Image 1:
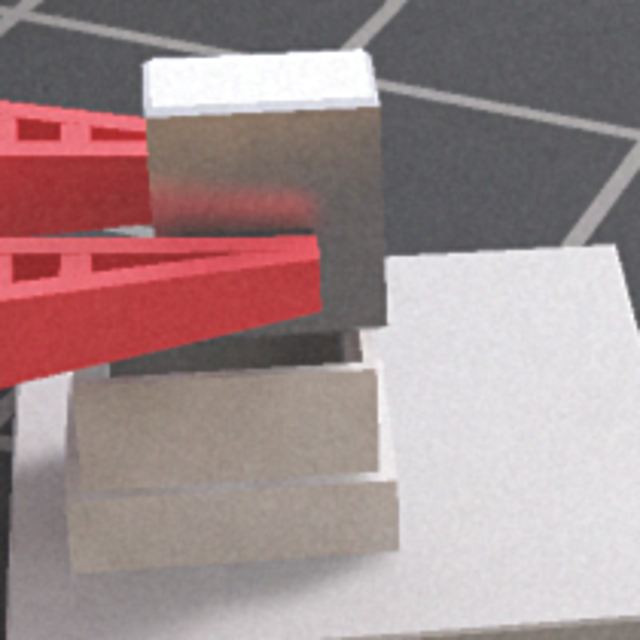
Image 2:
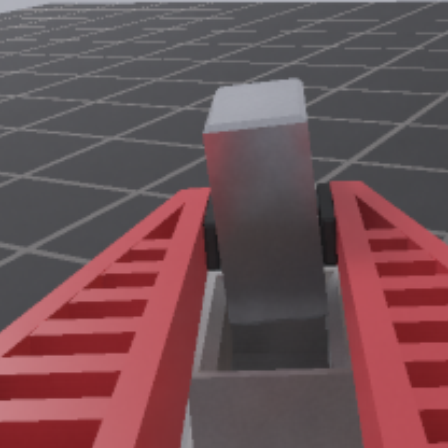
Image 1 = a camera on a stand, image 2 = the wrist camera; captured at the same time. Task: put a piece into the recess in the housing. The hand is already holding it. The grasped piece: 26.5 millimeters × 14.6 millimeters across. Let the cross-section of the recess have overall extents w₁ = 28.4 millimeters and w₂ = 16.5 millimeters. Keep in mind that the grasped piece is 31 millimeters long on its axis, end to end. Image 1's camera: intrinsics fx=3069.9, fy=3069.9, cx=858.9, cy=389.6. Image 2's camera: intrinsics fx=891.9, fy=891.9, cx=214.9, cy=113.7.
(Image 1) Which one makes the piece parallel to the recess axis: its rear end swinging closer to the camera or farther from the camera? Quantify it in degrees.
3 degrees closer
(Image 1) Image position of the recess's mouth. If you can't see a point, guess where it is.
[222, 324]
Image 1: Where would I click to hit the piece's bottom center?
[273, 310]
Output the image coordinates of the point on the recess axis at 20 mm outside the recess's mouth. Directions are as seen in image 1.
[213, 181]
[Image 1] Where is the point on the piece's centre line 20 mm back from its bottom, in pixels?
[264, 162]
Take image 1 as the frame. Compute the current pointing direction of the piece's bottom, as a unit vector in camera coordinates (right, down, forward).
[-0.05, 0.86, 0.50]
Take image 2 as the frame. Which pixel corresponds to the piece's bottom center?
[279, 285]
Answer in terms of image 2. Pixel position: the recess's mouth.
[274, 315]
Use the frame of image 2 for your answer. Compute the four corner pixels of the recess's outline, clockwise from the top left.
[227, 279], [324, 275], [332, 360], [214, 364]
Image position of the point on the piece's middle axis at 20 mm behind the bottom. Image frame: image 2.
[264, 167]
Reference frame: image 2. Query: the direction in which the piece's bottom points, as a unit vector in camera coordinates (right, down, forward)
[0.13, 0.96, 0.23]
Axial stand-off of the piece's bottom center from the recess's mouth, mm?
2 mm
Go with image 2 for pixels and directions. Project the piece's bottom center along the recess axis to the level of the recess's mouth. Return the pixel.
[280, 298]
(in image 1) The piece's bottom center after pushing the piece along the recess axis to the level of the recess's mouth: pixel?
[273, 325]
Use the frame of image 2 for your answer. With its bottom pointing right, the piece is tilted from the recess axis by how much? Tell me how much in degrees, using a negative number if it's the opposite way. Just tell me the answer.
3
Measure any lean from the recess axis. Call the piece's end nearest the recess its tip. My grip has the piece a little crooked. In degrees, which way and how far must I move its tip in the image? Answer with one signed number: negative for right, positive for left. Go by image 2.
3°
